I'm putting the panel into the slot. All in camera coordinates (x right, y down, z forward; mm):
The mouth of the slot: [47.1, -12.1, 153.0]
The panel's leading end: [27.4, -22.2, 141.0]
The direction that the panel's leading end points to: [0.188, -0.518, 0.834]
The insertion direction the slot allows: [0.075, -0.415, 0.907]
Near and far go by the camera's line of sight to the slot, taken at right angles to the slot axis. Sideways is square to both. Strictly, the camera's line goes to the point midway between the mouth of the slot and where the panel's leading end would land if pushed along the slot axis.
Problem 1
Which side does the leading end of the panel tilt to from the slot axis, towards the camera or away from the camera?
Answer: towards
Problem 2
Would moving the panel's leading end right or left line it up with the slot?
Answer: right
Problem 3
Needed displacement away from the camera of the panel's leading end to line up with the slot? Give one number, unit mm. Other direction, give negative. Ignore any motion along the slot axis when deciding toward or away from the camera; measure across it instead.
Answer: +21.9
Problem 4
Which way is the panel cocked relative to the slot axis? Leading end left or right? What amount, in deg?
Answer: right, 9.3°
